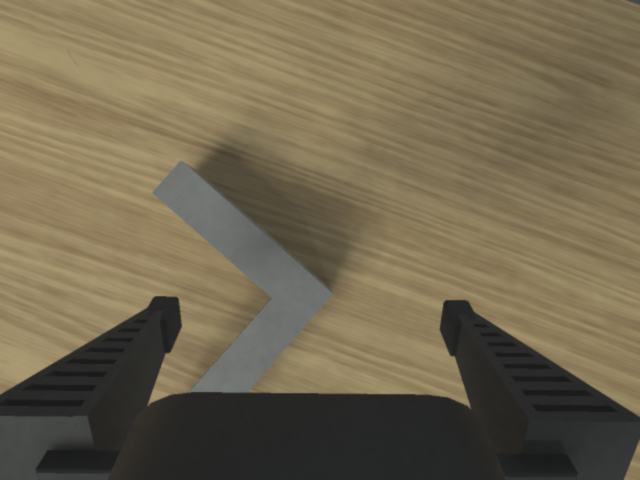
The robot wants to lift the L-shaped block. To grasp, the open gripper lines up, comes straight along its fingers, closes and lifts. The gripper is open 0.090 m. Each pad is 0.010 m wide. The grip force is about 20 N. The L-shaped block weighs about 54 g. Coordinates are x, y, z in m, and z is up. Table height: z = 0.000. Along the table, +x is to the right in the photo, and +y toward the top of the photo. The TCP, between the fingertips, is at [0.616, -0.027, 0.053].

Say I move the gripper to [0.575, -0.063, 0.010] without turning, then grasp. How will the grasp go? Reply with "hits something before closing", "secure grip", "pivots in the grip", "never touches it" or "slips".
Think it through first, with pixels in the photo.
Open fingertips: [111, 383] and [320, 385]
Their height above the table: 0.010 m
Way in: clear.
The fingers overlap it by 0.017 m from their tips.
Width at the pads: 0.035 m
Once gripped, the pads press on it head-on.
Weight: about 54 g
Center of mass: [243, 297]
The pads can hold that.
Answer: secure grip

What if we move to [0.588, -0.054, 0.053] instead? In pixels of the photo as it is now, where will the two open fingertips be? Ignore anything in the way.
[97, 391] and [359, 393]
